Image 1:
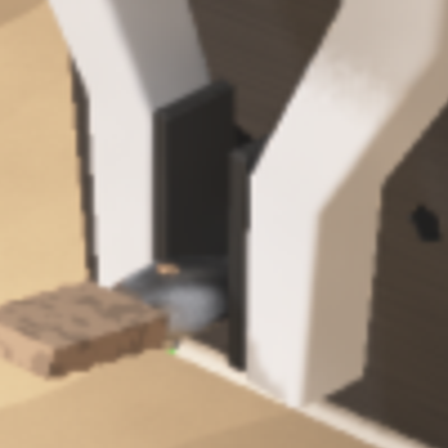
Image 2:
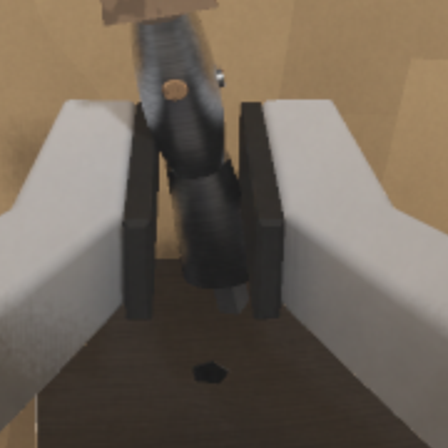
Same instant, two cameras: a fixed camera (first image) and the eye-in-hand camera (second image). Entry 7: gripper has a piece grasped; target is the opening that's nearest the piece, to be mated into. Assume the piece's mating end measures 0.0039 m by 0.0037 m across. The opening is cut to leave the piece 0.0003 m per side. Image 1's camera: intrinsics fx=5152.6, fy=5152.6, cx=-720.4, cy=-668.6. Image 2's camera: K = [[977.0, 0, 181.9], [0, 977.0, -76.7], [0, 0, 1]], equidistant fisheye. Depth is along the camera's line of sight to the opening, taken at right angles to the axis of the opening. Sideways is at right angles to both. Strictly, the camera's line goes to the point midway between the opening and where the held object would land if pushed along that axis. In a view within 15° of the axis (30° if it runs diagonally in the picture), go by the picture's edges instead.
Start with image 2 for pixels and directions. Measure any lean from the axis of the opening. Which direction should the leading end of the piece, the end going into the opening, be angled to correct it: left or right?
left

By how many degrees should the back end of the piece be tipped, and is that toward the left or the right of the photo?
10°, toward the right.

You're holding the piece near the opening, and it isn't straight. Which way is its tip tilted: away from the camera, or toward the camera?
away

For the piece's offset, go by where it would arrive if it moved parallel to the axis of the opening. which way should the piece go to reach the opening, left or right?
left

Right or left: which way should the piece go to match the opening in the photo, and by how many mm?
Left, 2.6 mm
